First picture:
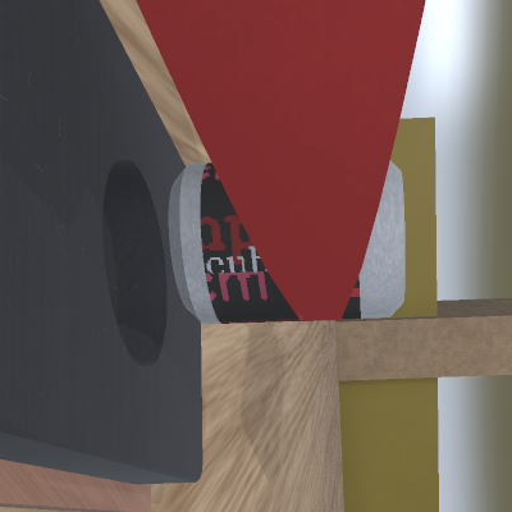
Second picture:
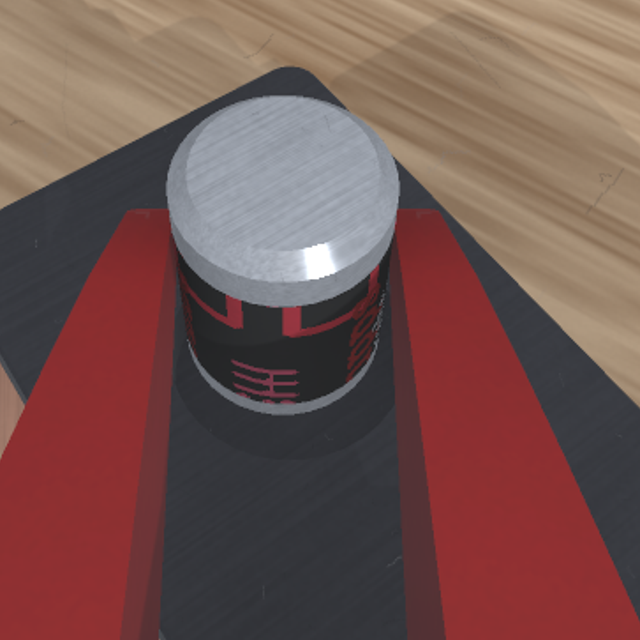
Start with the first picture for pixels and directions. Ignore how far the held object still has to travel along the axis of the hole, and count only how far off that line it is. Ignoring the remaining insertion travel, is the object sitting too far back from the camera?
No.
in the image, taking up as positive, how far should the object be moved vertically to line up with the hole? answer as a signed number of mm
-2 mm
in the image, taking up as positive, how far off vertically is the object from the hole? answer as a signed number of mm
+2 mm
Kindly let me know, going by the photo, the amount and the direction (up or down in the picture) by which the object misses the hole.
Up, 2 mm
